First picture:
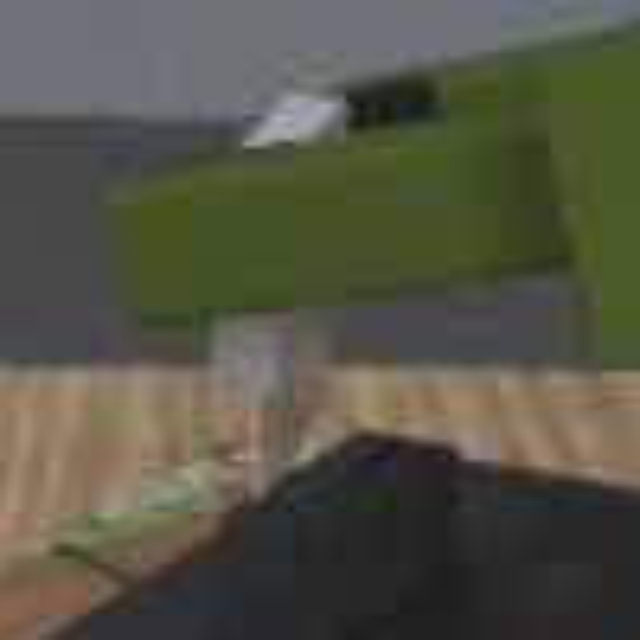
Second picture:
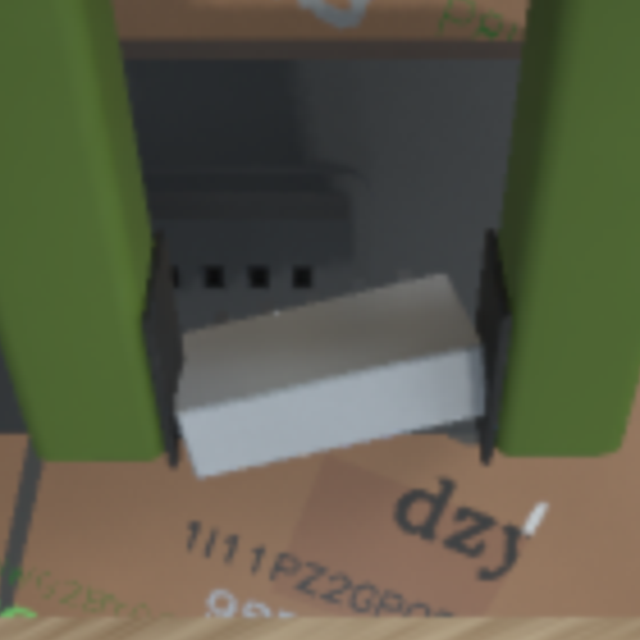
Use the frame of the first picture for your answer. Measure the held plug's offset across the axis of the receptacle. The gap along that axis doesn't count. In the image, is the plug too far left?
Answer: Yes
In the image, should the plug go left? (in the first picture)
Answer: No
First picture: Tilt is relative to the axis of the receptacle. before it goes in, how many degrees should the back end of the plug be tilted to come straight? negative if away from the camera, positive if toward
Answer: -5°
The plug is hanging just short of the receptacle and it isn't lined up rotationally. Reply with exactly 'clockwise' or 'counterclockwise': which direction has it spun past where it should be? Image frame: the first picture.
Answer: counterclockwise
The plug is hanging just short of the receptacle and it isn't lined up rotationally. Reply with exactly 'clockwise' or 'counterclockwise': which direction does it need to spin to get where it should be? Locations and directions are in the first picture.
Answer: clockwise
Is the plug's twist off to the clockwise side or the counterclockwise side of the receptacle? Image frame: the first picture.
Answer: counterclockwise
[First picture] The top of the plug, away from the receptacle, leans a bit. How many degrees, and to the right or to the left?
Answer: 3° to the left
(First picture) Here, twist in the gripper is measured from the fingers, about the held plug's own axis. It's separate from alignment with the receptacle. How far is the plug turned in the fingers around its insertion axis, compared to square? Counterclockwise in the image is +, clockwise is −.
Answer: 11°
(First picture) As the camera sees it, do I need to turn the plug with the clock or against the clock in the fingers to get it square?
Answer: with
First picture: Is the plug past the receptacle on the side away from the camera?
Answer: No
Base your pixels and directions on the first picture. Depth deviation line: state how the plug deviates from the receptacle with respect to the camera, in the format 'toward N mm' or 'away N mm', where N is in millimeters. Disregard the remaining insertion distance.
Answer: toward 10.4 mm
